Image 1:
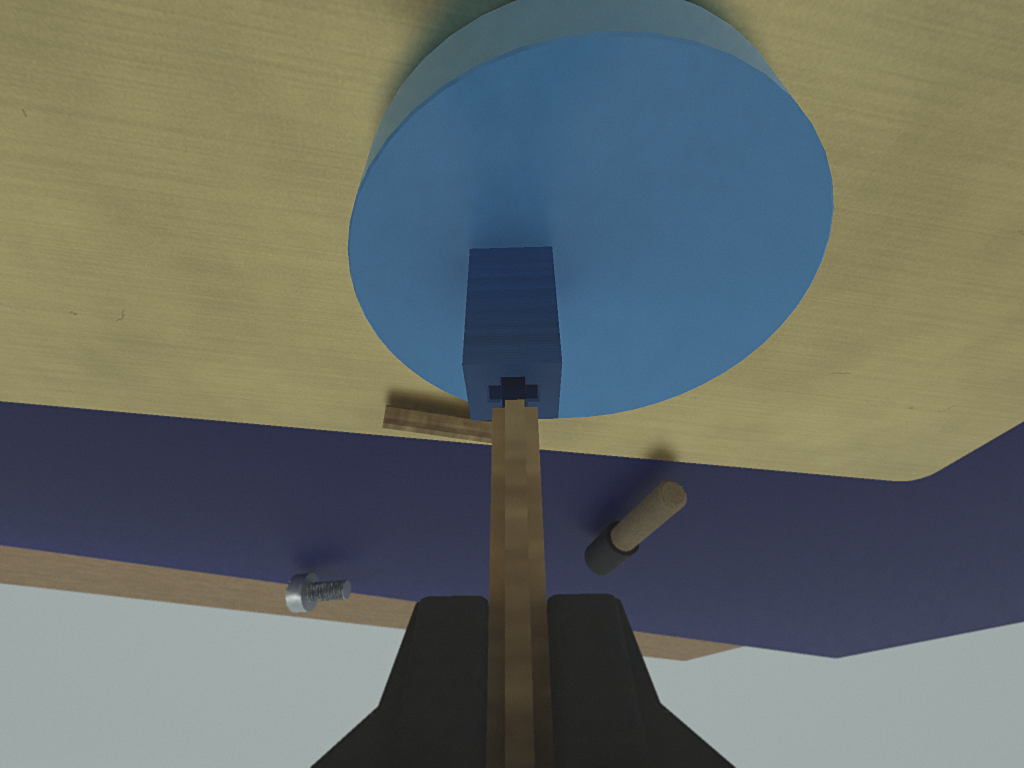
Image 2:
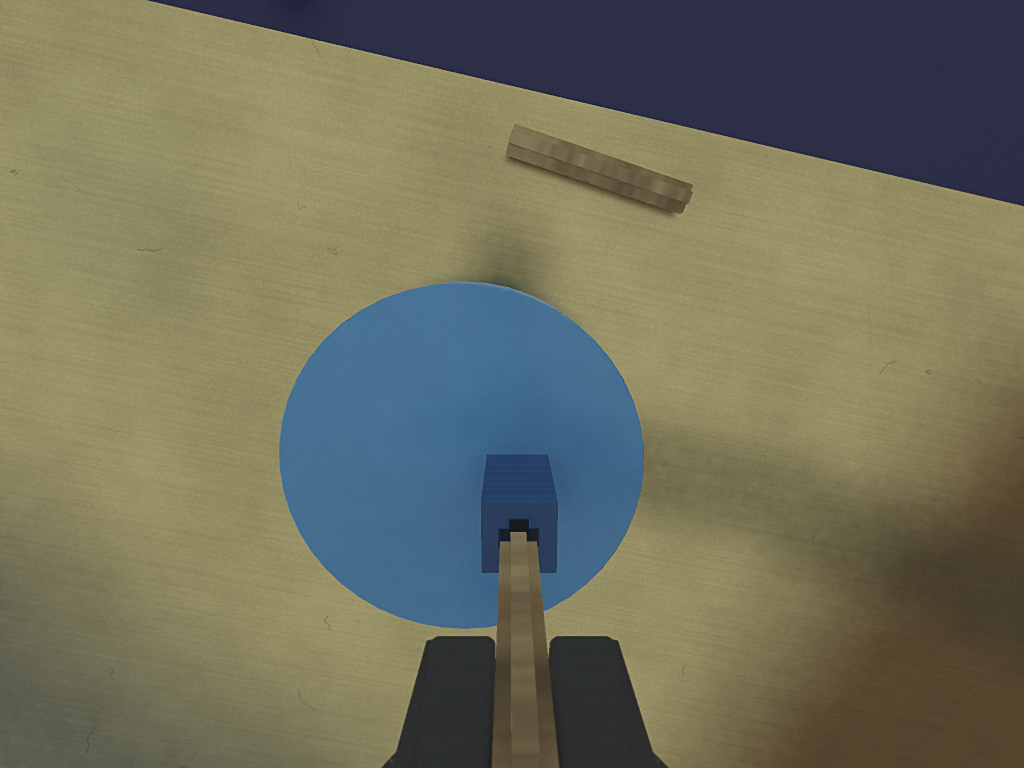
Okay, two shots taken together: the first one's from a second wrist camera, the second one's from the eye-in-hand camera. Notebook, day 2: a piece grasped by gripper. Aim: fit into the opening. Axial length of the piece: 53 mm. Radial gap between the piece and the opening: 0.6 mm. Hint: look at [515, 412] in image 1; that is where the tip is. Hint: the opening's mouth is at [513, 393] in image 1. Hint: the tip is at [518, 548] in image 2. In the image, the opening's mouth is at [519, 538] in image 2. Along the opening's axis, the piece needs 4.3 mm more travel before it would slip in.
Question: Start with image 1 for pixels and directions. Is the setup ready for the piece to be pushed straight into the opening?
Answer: Yes. It's lined up and straight, so guide it straight in.
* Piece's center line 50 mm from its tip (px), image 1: [520, 757]
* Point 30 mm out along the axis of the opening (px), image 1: [515, 556]
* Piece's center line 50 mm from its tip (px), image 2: [524, 759]
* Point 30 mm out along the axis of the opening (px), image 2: [522, 627]
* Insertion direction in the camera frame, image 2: [0.00, -0.21, 0.98]
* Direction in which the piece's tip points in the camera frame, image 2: [0.00, -0.21, 0.98]
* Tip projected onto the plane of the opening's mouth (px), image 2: [518, 538]
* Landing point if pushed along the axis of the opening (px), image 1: [514, 393]

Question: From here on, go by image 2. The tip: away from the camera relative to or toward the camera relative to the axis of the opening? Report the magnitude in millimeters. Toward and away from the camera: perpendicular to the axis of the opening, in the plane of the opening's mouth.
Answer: 0.0 mm
